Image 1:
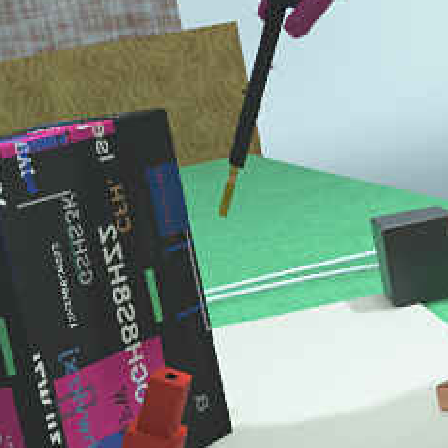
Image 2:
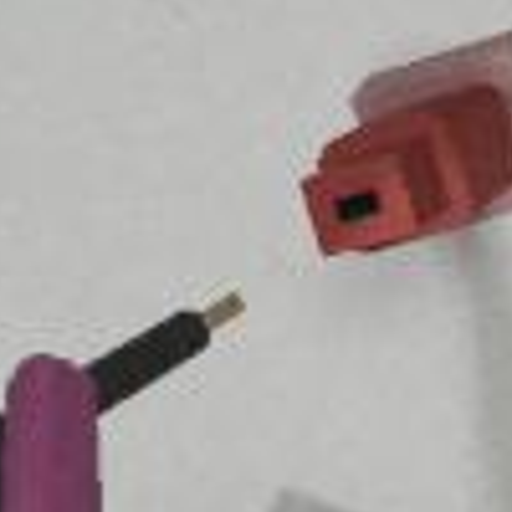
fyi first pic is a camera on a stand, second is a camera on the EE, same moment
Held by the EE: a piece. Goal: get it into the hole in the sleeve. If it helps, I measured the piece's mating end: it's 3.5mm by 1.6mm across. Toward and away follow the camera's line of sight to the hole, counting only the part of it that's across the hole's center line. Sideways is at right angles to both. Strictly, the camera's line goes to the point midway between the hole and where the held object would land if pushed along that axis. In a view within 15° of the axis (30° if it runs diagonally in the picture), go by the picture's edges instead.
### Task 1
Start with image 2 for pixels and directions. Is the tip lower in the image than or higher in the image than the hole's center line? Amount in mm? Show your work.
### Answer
Tip at (223, 310), hole at (357, 205)
Gap along the axis ≈ 37.3 mm
Pushed straight in, it lands at (363, 223)
Its miss has a component of 17.9 px toward the bottom of the picture
Scale that way ≈ 11.3 px/mm
Offset = 17.9 / 11.3 = 1.6 mm
Answer: Lower, 1.6 mm
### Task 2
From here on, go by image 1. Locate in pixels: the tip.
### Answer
(222, 215)
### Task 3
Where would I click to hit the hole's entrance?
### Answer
(171, 376)
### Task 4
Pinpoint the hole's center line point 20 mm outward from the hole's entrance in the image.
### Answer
(194, 289)
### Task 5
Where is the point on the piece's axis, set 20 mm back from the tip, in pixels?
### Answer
(246, 123)
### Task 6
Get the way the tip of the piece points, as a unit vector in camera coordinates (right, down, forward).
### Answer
[-0.29, 0.93, 0.23]
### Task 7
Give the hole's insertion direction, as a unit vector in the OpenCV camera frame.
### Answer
[-0.29, 0.93, 0.23]
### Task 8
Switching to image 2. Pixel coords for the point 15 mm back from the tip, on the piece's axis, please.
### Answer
(148, 356)
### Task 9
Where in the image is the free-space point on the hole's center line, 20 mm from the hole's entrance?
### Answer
(288, 246)
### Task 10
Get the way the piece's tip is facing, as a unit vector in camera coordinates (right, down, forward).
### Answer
[0.42, -0.02, 0.91]
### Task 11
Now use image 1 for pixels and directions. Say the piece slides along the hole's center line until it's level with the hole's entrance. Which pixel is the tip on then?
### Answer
(178, 378)
